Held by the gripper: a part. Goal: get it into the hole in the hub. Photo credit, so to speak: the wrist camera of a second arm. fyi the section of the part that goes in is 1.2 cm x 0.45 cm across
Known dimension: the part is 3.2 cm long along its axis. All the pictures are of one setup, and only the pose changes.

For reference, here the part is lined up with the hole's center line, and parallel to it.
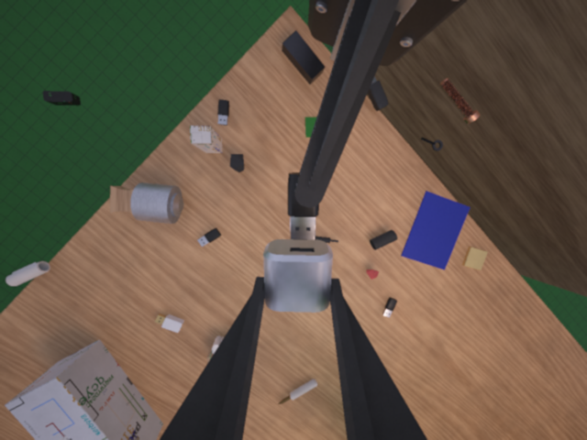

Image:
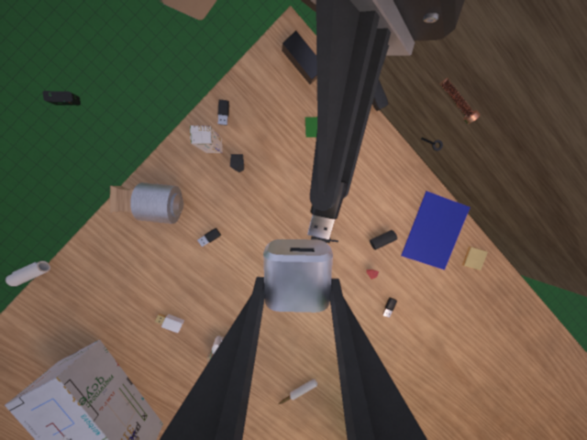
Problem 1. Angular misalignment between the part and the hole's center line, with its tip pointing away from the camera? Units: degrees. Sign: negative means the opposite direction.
0

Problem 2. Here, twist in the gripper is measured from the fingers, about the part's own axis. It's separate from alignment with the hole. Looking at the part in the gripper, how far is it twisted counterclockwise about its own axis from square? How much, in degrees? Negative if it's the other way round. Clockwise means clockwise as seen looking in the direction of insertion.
29

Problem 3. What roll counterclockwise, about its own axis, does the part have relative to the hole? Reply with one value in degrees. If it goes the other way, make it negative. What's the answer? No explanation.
-2
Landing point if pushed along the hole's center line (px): [317, 240]

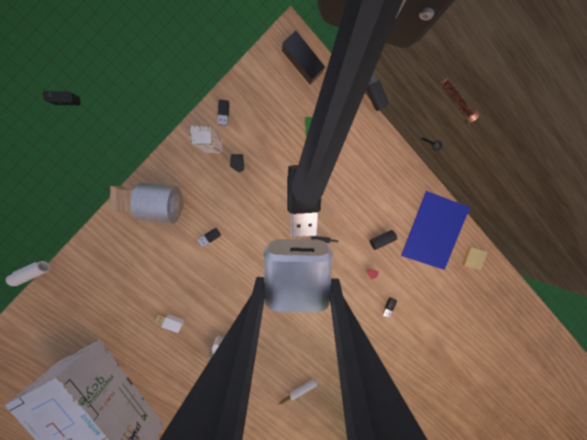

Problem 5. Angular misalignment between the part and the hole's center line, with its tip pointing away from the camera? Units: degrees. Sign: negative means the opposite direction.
6

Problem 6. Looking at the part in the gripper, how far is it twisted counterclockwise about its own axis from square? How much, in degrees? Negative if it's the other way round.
17

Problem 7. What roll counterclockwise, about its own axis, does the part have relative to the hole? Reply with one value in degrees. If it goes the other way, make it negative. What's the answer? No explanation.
10
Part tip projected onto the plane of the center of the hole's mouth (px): [302, 254]
